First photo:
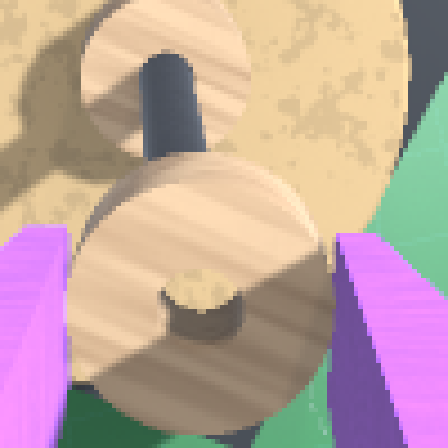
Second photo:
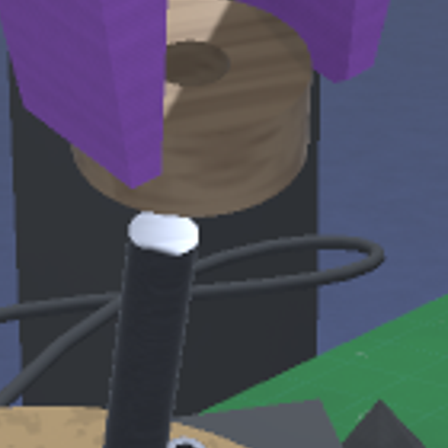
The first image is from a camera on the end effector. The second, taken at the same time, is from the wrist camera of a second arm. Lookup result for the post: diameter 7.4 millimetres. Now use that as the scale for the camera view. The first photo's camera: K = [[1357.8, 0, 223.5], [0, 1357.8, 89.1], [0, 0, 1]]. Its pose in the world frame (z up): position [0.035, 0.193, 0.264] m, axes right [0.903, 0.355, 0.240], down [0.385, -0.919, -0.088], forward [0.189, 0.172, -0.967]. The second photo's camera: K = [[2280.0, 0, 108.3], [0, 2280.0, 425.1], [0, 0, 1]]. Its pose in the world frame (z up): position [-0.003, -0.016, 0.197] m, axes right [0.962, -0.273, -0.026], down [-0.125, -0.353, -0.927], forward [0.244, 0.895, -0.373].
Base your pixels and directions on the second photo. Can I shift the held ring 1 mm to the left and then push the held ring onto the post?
Not yet. Swing the held ring's tail end 6° to the right, pivoting on its leading end. Then make that move, and push it straight on.
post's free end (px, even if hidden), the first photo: (184, 215)
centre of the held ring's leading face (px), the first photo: (201, 271)
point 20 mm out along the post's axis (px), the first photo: (195, 299)
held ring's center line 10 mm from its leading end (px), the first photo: (200, 310)
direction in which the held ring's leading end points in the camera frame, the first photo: [-0.01, -0.21, 0.98]
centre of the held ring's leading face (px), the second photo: (189, 145)
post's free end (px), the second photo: (164, 232)
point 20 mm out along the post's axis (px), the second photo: (184, 76)
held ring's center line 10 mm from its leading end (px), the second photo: (190, 63)
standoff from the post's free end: 12 mm
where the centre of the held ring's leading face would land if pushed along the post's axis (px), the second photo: (177, 234)
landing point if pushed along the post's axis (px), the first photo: (194, 224)
